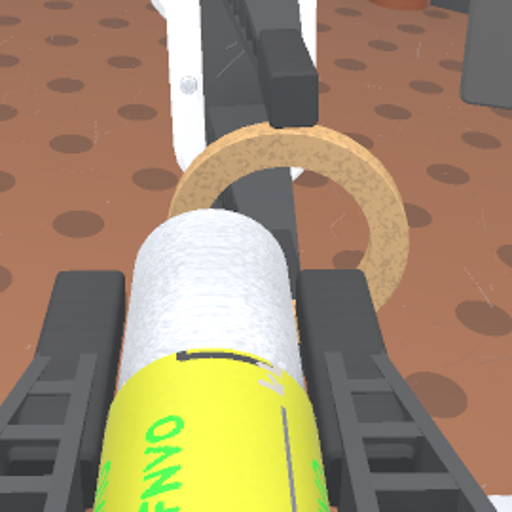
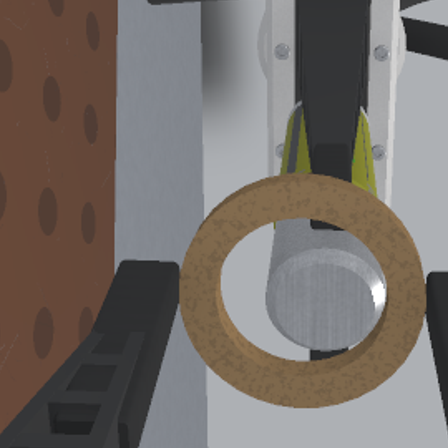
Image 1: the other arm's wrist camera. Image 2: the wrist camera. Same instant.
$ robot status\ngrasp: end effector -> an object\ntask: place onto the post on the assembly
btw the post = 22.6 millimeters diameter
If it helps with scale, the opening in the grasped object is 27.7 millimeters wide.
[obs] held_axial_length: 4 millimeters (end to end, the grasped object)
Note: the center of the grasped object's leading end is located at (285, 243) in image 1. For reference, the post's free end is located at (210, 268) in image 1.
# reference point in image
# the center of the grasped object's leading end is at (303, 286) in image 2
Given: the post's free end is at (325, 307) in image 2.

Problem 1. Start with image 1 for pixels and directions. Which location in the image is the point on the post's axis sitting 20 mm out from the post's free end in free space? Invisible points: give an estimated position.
(210, 200)
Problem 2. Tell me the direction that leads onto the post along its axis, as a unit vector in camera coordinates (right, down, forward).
[0.01, 0.35, -0.94]
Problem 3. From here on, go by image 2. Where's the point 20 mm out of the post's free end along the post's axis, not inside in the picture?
(323, 379)
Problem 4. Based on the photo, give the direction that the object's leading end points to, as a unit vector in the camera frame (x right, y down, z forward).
[0.04, -0.23, 0.97]
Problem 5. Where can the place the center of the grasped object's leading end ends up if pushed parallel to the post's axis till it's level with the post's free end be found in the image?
(305, 248)
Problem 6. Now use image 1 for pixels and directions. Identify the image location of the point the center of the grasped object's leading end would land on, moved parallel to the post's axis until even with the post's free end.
(292, 287)
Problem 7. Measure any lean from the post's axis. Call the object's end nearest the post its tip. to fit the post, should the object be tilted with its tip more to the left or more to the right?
right
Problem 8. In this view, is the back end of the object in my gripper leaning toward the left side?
No
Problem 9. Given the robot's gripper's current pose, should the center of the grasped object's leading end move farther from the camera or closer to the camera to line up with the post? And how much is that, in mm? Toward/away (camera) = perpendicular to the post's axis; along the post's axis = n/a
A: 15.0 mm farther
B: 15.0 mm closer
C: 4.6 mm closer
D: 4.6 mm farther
C
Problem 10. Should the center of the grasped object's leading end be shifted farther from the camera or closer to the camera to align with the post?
closer
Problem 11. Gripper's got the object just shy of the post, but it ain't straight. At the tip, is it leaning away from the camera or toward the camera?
Toward
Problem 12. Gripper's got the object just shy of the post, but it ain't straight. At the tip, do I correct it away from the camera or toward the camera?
Away
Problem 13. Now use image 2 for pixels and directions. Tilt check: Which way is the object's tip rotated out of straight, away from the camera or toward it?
The tip is rotated 6.0° away from the camera.
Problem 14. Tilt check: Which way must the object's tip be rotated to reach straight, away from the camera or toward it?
The tip must be rotated 6.0° toward the camera.
